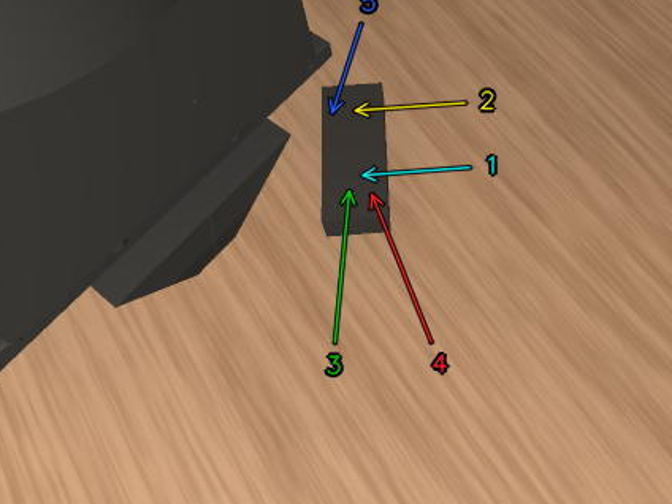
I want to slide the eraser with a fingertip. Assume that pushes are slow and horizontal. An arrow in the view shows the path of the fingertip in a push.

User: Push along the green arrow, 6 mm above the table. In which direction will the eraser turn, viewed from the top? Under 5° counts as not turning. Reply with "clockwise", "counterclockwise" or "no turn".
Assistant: no turn
